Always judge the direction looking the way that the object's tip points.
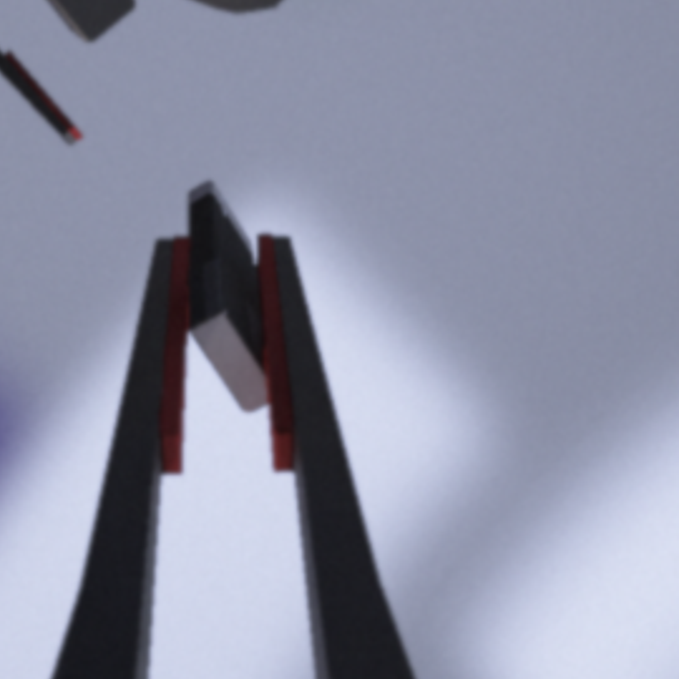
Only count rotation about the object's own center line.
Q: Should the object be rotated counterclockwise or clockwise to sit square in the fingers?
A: clockwise
